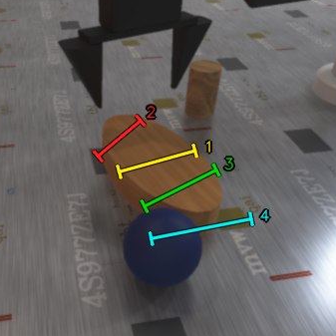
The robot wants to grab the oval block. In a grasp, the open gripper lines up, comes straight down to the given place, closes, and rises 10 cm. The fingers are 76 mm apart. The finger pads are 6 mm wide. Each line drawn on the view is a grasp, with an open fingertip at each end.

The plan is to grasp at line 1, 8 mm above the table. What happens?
A finger hits the oval block on the way in.
